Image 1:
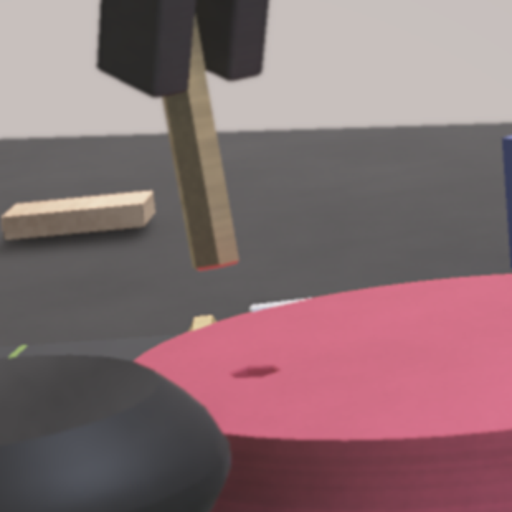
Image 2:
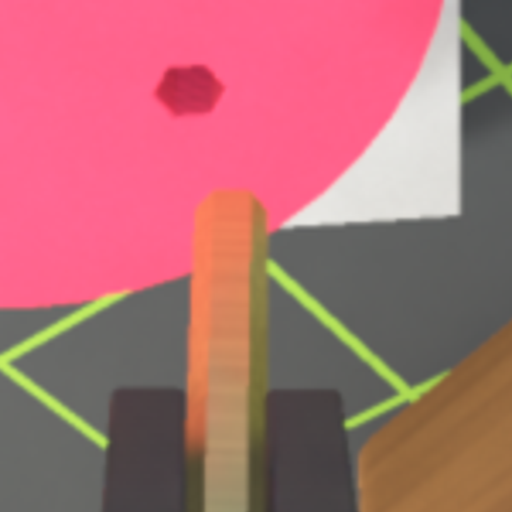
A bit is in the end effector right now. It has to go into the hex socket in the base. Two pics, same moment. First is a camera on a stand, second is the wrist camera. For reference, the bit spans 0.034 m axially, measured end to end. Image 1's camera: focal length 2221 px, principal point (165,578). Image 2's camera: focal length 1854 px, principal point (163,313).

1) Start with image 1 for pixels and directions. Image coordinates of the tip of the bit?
(216,266)
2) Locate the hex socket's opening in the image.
(254,371)
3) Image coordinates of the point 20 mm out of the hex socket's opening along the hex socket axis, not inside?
(238,218)
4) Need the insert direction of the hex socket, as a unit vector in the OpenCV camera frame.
[0.12, 0.94, 0.31]
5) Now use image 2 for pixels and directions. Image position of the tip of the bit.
(231,207)
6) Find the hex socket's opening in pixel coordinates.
(190,92)
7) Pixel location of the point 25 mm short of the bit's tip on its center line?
(226,452)
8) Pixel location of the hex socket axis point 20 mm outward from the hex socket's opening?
(187,244)
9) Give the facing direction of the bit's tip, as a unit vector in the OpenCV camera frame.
[0.04, -0.81, 0.59]
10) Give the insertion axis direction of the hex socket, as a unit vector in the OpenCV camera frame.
[0.02, -0.73, 0.69]
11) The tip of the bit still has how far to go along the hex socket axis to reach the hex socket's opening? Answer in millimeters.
14.5 mm
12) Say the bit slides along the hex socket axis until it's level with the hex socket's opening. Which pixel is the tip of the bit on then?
(231,99)
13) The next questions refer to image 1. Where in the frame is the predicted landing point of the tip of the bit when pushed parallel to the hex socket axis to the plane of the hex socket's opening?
(228,377)
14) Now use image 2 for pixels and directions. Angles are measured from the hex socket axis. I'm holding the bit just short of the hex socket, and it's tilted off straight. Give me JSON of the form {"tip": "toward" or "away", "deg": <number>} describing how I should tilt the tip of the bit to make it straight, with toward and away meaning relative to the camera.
{"tip": "away", "deg": 8}
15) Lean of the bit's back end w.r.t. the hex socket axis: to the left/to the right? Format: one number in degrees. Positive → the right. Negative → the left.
-1
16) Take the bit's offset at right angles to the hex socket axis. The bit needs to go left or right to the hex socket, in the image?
Left
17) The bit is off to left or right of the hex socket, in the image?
Right
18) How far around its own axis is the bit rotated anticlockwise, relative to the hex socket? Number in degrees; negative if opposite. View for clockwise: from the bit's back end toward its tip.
-6
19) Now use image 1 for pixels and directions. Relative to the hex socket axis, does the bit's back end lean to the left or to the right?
left
